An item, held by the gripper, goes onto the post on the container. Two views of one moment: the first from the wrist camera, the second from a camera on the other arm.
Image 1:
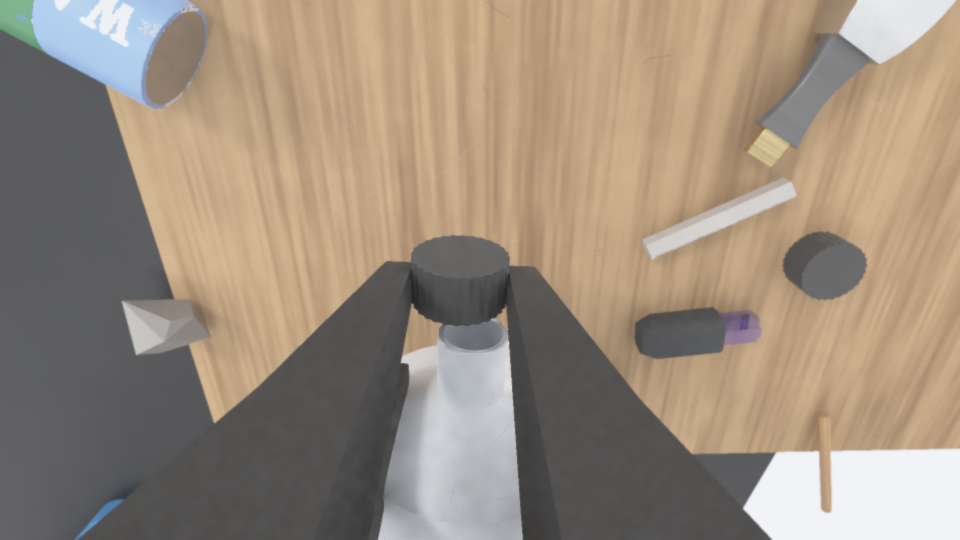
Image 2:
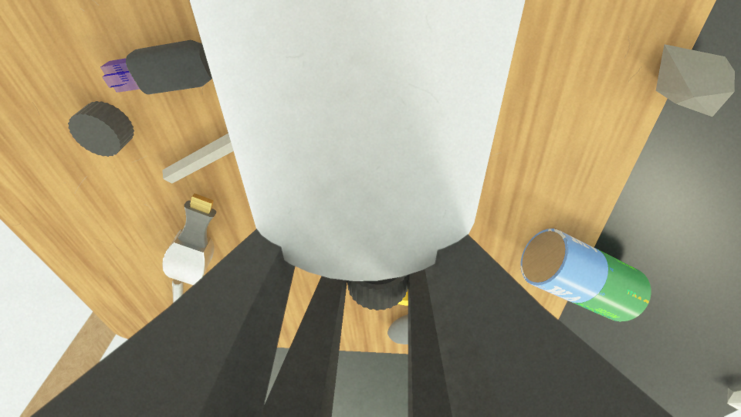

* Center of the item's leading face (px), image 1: (459, 299)
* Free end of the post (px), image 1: (473, 332)
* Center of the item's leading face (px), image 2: (377, 263)
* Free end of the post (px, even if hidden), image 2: (366, 255)
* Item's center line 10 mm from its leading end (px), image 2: (377, 280)
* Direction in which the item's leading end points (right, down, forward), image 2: [-0.02, -0.75, -0.66]
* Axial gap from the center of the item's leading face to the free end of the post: 7.7 mm
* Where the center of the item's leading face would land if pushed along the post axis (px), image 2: (377, 249)
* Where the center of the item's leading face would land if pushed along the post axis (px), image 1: (458, 325)
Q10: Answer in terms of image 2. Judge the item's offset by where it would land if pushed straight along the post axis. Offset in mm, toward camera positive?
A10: -2.7 mm
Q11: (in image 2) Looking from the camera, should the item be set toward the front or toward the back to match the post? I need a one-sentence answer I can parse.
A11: It should be set toward the front.
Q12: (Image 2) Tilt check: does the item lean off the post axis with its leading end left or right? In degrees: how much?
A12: 0°
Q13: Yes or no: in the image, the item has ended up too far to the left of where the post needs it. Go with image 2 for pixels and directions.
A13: No
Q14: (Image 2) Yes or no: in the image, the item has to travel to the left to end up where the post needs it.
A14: Yes
